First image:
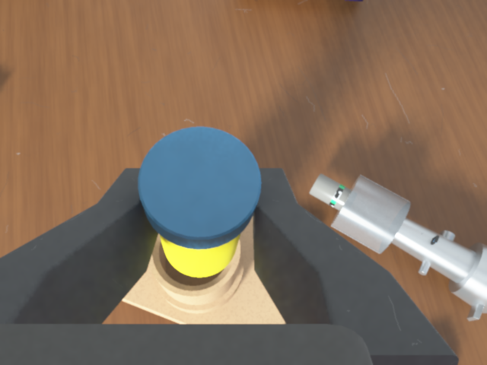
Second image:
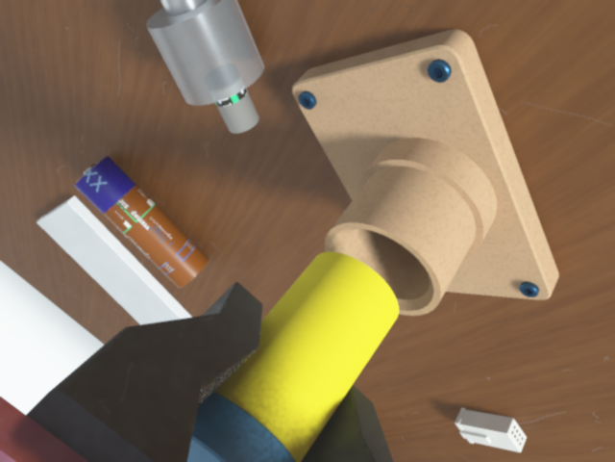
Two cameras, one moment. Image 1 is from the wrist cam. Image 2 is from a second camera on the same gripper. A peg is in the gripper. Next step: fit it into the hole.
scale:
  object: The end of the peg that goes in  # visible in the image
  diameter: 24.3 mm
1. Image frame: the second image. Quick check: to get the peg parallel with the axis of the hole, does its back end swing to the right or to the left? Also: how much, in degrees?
Right, 3°
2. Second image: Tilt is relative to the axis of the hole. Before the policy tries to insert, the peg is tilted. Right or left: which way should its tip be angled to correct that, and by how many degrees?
Left, 3 degrees
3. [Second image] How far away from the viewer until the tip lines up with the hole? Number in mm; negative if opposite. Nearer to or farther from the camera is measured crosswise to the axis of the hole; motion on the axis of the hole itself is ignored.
0.3
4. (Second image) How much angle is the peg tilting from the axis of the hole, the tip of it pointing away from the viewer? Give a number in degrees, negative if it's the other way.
1
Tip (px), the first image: [200, 240]
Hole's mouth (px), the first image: [194, 248]
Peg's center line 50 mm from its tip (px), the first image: [200, 182]
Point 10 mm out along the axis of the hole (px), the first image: [192, 241]
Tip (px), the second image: [353, 289]
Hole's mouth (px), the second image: [380, 271]
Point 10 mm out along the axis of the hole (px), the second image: [360, 300]
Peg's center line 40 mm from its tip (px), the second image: [252, 424]
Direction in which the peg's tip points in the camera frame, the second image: [0.56, -0.63, 0.53]
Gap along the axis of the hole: 8.8 mm
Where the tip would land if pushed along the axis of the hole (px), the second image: [371, 264]
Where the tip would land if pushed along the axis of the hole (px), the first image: [201, 246]
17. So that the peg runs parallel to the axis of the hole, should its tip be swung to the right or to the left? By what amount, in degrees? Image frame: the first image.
Right, 3°
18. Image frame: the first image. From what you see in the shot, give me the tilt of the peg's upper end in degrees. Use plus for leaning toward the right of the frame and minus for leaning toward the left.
3°
